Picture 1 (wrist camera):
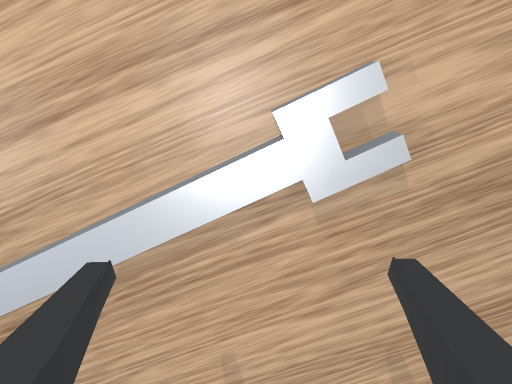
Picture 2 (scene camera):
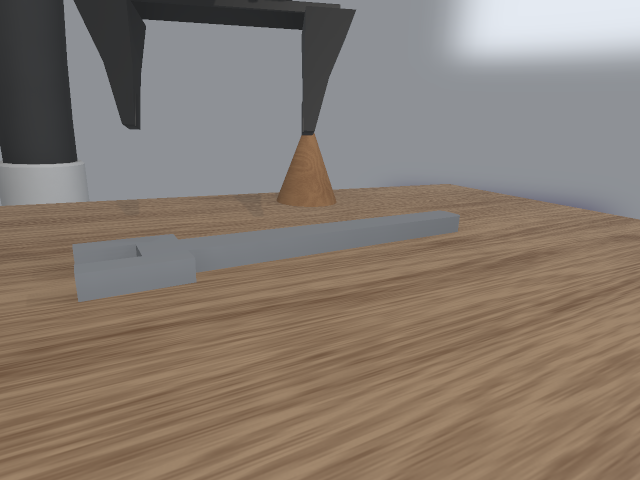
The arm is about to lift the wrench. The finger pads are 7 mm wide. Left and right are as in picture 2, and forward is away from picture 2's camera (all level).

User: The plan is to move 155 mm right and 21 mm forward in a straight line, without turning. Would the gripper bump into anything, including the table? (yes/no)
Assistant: no
